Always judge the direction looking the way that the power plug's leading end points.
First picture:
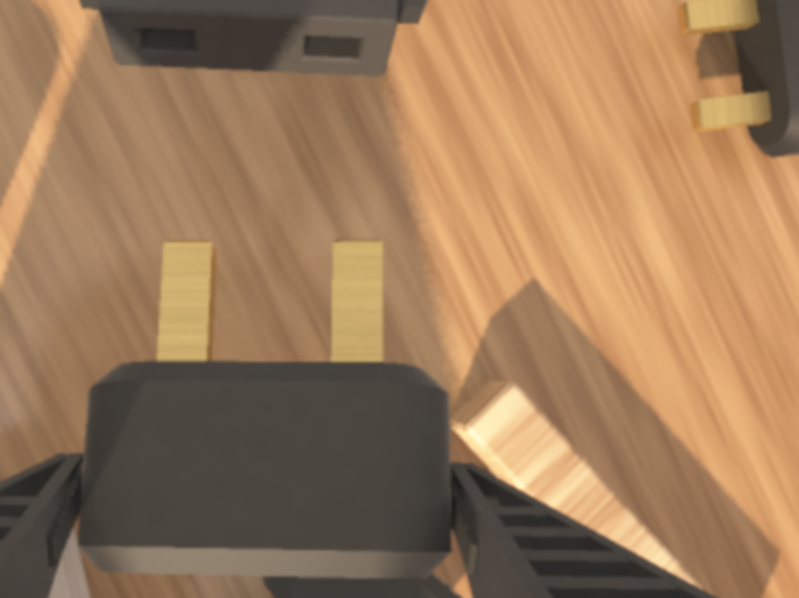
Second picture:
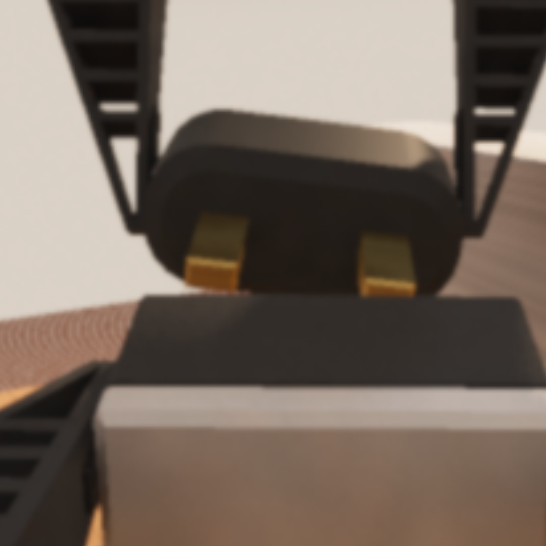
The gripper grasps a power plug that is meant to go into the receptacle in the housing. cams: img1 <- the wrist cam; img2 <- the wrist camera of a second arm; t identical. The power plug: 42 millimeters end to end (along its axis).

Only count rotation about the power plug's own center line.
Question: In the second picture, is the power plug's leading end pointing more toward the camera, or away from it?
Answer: Toward

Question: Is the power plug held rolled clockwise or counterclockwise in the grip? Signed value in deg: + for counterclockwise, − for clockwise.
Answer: 6.6

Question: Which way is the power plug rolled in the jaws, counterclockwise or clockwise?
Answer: Counterclockwise
